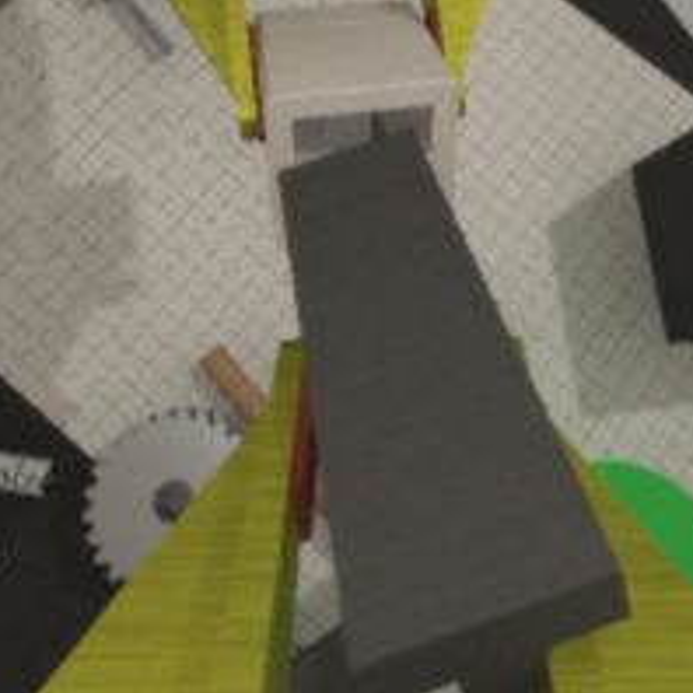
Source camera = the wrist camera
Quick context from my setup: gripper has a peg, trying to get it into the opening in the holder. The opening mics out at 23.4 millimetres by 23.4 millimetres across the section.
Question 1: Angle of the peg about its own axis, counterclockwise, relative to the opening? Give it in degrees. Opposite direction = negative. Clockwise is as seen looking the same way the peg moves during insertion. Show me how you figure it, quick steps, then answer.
Across its tip, its midline runs from [298, 226] to [428, 182]
Matched to the opening, that would run from [295, 212] to [430, 195]
So it's rolled about 14° counterclockwise
So: 14
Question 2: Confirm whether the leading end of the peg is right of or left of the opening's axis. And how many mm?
Left, 1.6 mm
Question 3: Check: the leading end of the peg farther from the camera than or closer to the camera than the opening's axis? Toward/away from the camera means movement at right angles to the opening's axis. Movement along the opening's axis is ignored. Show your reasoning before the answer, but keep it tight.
Tip at [363, 204], opening at [365, 171]
Gap along the axis ≈ 15.4 mm
Pushed straight in, it lands at [349, 149]
Its miss has a component of 25.4 px closer to the camera
Scale that way ≈ 4.9 px/mm
Offset = 25.4 / 4.9 = 5.2 mm
So: Closer
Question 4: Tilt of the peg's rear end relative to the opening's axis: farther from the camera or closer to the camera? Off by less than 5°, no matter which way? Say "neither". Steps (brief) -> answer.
If it were straight, the peg would be seen about 38° from end-on
It's seen about 36° from end-on
Its rear end leans 38 - 36 = 2° closer to the camera, so its tip points farther from the camera
So: neither
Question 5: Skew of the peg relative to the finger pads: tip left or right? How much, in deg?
Left, 12°
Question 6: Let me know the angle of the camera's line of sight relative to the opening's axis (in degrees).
36°
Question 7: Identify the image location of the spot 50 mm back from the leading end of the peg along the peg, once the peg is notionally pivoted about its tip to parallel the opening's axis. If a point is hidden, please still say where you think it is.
[445, 512]
